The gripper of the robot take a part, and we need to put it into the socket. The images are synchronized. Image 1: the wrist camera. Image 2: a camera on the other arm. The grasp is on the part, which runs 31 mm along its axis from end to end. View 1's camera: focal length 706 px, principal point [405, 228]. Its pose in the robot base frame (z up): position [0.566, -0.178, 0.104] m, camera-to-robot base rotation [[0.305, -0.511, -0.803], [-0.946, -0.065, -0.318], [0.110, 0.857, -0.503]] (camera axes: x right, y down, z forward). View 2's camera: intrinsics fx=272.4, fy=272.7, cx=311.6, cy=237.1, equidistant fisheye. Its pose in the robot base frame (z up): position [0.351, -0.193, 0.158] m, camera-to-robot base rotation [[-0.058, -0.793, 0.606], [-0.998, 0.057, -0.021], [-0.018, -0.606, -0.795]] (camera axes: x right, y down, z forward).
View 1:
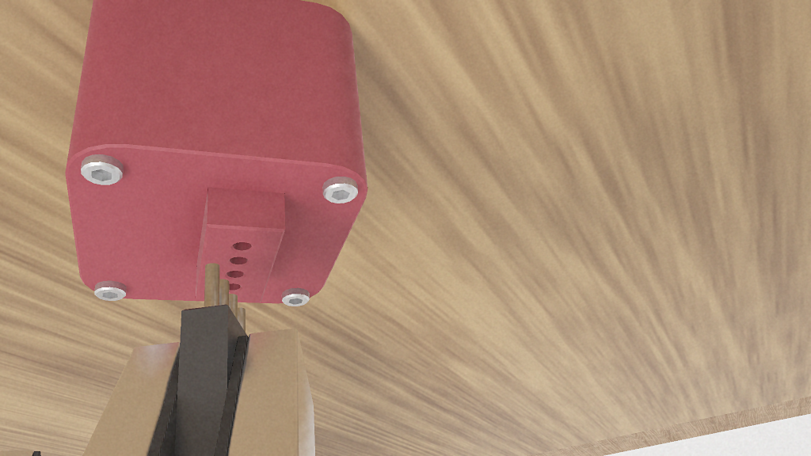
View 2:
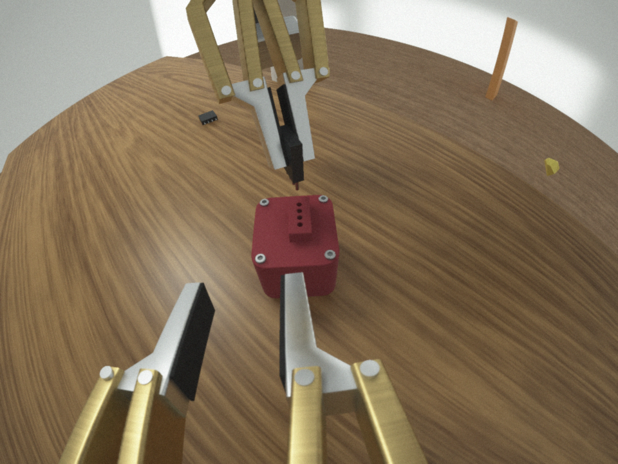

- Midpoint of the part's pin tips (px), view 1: [226, 289]
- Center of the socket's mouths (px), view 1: [237, 268]
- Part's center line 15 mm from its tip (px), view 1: [225, 387]
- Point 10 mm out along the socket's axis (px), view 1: [236, 321]
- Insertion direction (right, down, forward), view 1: [-0.11, -0.86, 0.50]
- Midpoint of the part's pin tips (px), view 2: [292, 181]
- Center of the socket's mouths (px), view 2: [299, 213]
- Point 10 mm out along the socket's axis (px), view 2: [298, 201]
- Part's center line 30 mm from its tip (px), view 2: [288, 135]
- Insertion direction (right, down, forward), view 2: [0.02, 0.61, 0.80]
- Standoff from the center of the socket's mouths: 12 mm
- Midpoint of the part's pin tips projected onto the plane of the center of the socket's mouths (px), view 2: [293, 195]
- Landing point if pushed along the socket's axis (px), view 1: [228, 223]

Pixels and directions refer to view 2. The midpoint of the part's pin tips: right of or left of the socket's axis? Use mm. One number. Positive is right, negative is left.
-2

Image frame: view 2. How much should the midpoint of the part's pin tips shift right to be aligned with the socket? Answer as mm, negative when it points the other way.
2

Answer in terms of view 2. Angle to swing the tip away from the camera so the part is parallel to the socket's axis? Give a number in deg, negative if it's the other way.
0

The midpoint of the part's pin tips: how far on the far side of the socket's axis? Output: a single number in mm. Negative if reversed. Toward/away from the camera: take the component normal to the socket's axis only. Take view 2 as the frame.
15

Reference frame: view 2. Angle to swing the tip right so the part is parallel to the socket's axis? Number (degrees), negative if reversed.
0

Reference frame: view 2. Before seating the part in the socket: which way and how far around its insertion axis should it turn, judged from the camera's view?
clockwise 20°

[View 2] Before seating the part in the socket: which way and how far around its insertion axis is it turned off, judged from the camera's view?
counterclockwise 20°
